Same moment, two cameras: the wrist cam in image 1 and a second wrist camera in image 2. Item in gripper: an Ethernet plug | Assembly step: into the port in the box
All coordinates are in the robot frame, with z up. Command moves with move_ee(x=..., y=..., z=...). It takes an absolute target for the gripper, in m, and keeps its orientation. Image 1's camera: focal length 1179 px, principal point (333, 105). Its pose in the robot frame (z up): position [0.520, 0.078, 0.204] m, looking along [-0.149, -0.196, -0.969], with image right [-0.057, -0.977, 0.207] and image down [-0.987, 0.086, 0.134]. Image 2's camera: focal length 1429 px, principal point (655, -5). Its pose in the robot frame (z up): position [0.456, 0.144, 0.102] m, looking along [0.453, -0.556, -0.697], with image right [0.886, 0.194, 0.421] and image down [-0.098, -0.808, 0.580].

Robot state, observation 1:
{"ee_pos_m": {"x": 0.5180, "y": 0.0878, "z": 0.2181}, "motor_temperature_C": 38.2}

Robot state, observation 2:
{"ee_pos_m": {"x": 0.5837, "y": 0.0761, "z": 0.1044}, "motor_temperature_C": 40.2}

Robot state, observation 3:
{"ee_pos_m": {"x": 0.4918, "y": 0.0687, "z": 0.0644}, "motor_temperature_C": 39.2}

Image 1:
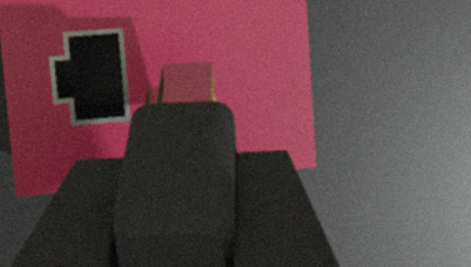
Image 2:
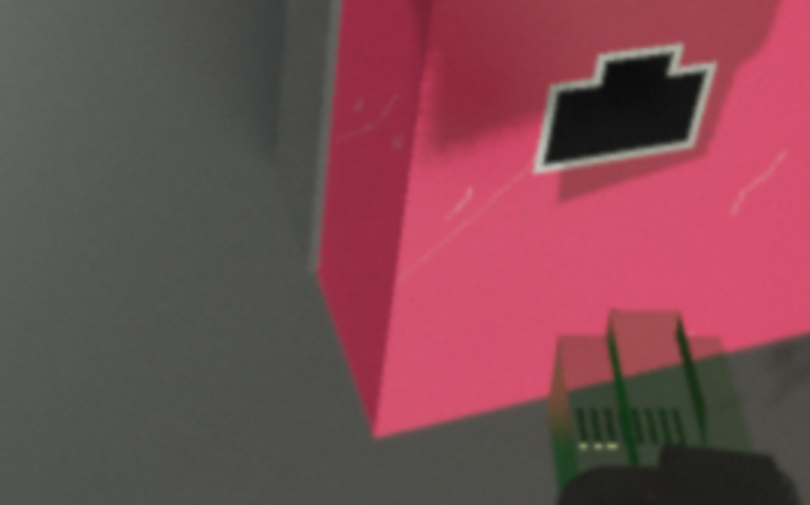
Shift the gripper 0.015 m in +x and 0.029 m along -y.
move_ee(x=0.5068, y=0.0397, z=0.0644)
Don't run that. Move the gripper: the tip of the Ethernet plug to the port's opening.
move_ee(x=0.4947, y=0.0807, z=0.0514)
